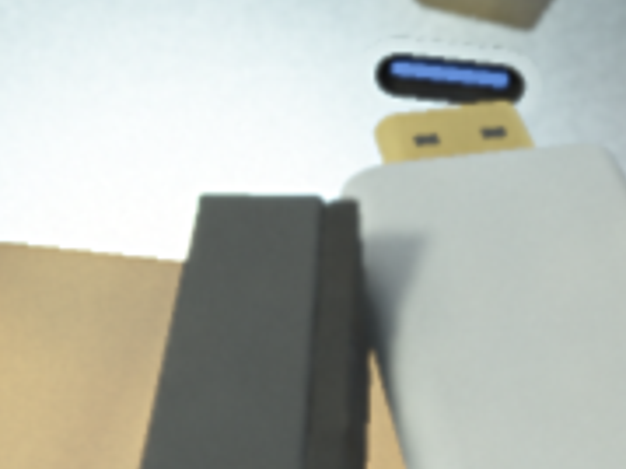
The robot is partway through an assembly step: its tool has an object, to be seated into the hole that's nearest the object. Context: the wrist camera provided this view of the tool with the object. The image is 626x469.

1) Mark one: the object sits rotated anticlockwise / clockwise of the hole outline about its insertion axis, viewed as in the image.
anticlockwise
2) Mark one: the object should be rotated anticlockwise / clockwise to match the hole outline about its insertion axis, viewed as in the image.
clockwise
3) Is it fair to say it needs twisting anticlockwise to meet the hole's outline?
No
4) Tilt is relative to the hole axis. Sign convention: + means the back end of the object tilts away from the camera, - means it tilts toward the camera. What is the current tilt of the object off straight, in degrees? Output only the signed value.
+2
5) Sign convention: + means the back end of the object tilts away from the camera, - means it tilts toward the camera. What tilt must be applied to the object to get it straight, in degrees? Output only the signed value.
-2
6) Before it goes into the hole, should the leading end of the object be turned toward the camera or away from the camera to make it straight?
away
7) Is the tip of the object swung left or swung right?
It's swung left.
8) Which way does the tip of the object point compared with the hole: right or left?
Left
